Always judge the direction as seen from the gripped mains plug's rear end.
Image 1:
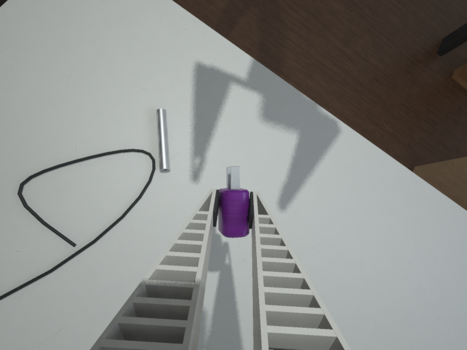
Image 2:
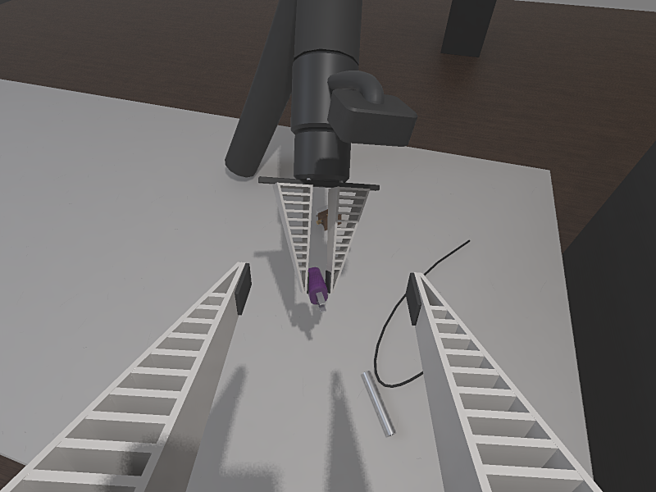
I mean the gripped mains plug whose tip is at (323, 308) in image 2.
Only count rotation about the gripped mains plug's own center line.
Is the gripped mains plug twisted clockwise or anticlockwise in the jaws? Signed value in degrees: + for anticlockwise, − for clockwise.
-14.9
